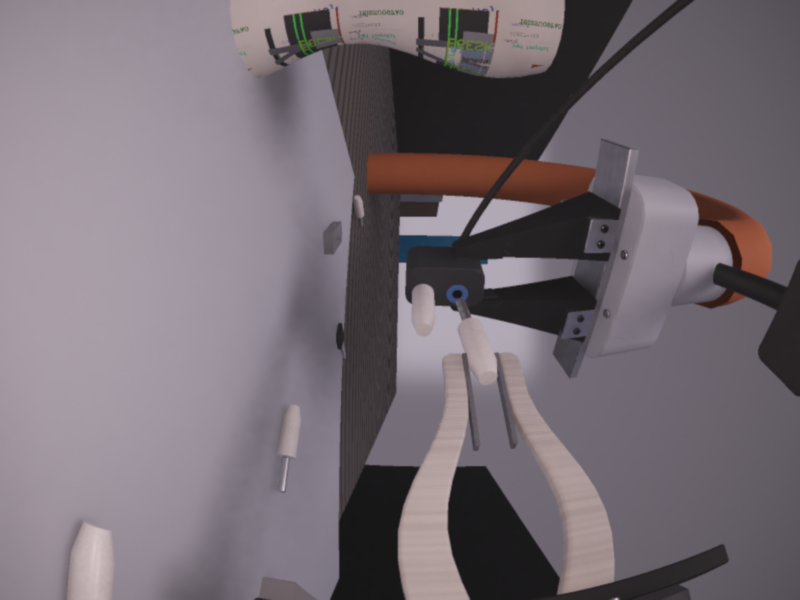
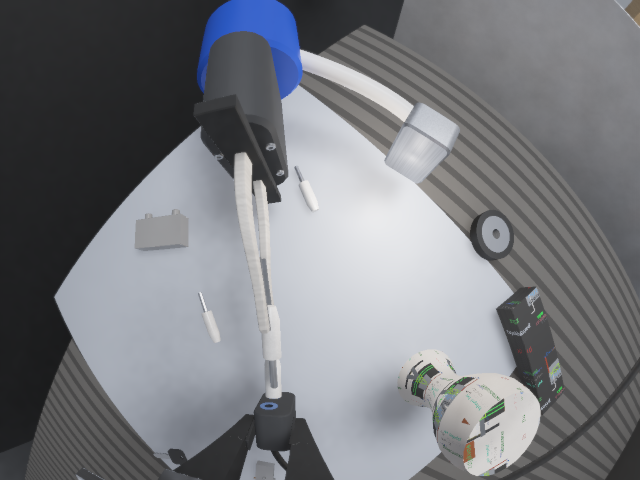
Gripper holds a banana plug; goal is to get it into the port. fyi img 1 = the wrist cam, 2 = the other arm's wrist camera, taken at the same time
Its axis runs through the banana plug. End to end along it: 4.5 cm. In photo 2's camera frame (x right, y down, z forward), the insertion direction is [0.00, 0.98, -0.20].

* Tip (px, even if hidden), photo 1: [460, 301]
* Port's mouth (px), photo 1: [457, 294]
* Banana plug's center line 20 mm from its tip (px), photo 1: [471, 331]
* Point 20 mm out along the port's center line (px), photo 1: [461, 320]
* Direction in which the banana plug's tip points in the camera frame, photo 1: [-0.08, -0.54, 0.84]
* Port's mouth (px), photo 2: [268, 405]
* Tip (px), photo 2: [274, 387]
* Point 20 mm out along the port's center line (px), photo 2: [267, 372]
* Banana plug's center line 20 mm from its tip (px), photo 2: [271, 353]
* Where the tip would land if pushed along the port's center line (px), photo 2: [275, 406]
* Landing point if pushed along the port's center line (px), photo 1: [457, 287]

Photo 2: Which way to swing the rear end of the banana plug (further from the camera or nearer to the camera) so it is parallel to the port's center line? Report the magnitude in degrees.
Further, 6 degrees

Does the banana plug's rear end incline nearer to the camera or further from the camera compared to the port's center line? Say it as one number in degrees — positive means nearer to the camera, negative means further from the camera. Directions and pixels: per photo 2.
6

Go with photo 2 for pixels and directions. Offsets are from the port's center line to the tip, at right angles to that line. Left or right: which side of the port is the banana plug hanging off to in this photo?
right

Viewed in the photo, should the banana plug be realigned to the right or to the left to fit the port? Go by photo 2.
Left

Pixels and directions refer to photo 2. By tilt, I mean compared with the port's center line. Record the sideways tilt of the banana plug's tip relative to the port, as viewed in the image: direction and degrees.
Right, 2°

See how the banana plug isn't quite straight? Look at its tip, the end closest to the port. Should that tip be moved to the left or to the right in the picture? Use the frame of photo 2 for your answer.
Left

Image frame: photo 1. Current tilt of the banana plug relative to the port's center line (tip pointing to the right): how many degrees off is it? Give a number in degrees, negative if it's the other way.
-6
